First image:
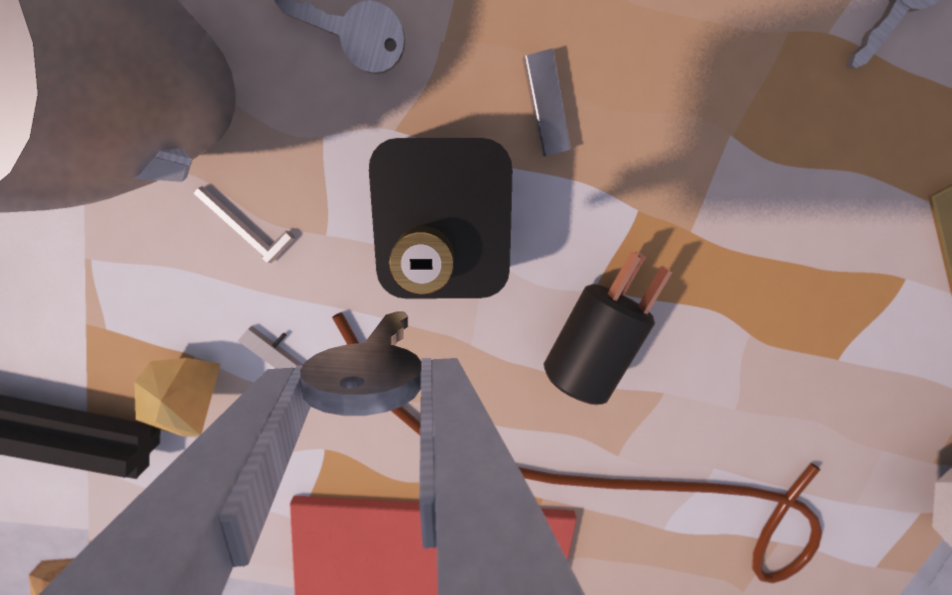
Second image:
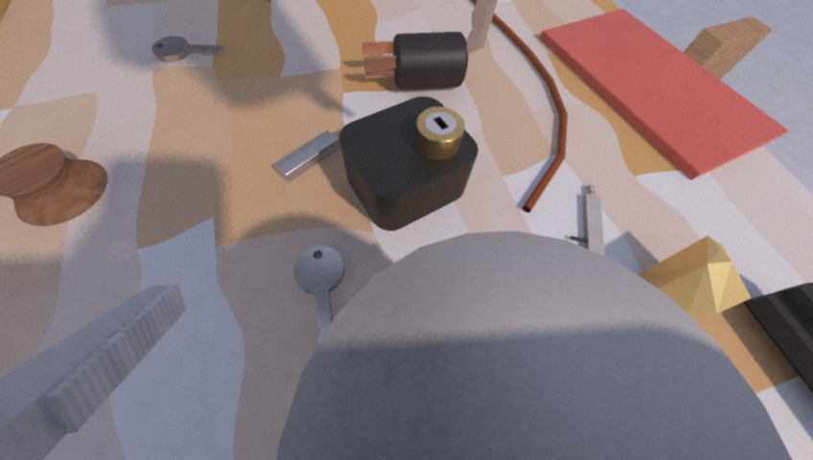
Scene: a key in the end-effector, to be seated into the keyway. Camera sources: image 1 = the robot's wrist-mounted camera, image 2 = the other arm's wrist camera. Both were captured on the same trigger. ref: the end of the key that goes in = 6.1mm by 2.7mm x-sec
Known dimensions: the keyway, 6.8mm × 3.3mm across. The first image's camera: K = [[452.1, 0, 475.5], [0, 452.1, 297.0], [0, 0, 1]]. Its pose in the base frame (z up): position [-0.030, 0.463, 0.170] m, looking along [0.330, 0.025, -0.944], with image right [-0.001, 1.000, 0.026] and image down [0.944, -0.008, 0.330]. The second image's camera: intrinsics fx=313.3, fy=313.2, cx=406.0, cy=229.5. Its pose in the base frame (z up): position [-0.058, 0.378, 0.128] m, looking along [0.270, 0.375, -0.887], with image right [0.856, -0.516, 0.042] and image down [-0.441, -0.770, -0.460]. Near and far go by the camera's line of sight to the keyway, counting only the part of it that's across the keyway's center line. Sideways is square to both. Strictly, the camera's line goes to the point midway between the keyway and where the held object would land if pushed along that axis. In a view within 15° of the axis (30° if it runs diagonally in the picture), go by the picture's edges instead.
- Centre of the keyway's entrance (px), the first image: (421, 264)
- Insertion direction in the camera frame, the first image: [-0.03, -0.33, 0.94]

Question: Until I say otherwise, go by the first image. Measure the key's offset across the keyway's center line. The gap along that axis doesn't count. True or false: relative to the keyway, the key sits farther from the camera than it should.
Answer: True

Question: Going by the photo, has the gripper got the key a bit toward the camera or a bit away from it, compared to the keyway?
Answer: A bit away from the camera, 5.8 mm.
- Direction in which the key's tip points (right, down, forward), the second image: [-0.04, 0.38, 0.93]
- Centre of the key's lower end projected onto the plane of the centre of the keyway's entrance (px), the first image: (413, 281)
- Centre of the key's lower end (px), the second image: (472, 50)
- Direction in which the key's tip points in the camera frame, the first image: [0.05, -0.29, 0.96]

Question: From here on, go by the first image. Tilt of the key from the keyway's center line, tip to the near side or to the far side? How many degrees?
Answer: Far side, 1°
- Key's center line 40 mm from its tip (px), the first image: (347, 399)
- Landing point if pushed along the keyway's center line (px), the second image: (455, 122)
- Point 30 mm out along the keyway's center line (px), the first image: (410, 297)
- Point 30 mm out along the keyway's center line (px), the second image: (454, 48)
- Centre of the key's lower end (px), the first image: (401, 316)
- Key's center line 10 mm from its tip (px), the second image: (480, 18)
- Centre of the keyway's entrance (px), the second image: (440, 123)

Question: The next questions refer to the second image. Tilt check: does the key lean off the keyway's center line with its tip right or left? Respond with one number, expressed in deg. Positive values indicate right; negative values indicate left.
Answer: -1

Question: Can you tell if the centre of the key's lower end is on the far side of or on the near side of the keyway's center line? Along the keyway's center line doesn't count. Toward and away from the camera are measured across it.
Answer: Far side
